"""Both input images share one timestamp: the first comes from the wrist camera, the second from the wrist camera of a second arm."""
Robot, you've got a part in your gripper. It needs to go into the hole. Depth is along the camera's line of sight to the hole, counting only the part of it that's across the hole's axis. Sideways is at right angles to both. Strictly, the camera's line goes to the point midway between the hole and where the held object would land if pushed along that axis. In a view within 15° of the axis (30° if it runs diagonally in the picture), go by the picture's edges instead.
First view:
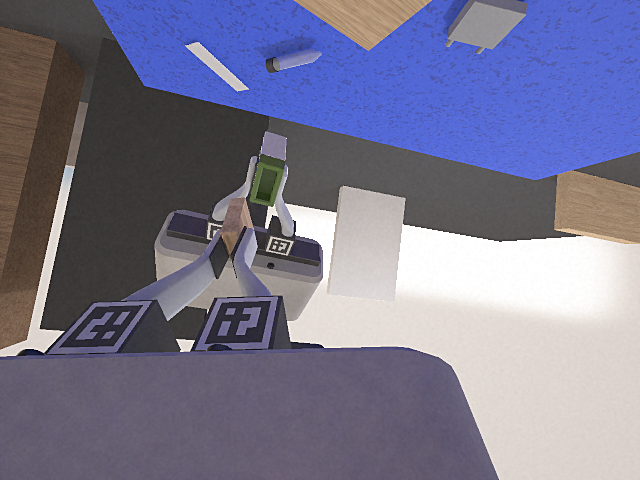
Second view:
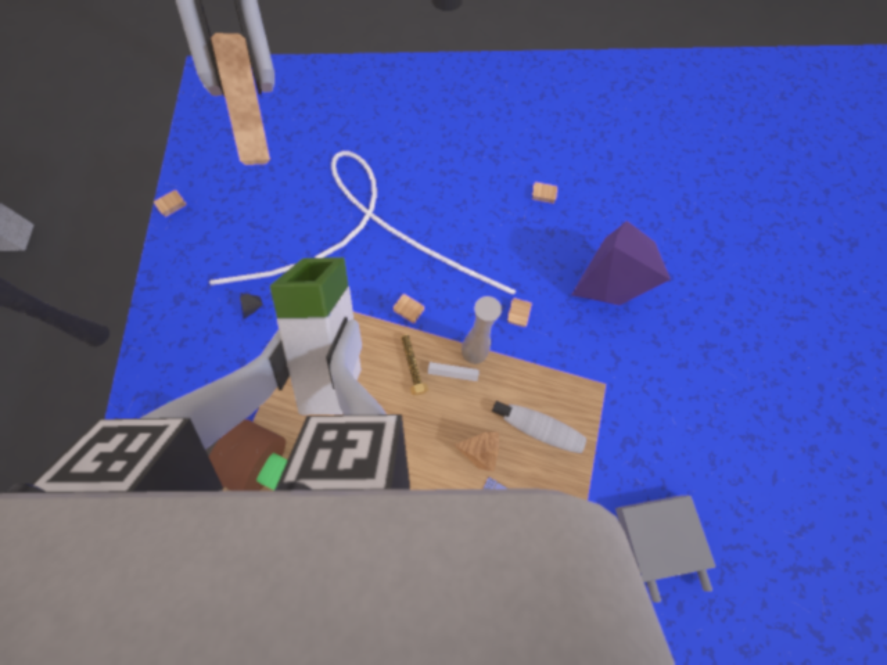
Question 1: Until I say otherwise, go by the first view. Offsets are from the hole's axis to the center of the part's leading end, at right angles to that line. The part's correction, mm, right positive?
8.0 mm

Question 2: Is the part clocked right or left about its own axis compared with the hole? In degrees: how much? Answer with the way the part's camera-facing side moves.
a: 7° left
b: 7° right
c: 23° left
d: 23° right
c

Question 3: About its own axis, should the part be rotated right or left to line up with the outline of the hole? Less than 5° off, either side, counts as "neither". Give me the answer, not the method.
Right
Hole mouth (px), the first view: (266, 186)
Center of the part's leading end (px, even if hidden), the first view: (243, 213)
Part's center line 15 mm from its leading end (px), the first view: (237, 236)
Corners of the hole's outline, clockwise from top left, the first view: (263, 168), (277, 172), (269, 202), (255, 198)
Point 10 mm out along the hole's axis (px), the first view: (264, 197)
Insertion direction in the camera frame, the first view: [-0.05, -0.67, 0.74]
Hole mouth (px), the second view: (310, 269)
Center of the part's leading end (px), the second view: (256, 162)
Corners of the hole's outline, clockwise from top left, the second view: (283, 281), (307, 260), (333, 259), (313, 280)
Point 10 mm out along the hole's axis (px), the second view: (303, 230)
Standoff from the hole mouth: 25.8 mm
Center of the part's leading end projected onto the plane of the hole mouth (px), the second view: (279, 270)
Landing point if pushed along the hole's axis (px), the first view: (250, 182)

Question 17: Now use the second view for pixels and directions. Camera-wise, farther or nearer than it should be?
Farther

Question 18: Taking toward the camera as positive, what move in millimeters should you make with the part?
3.0 mm
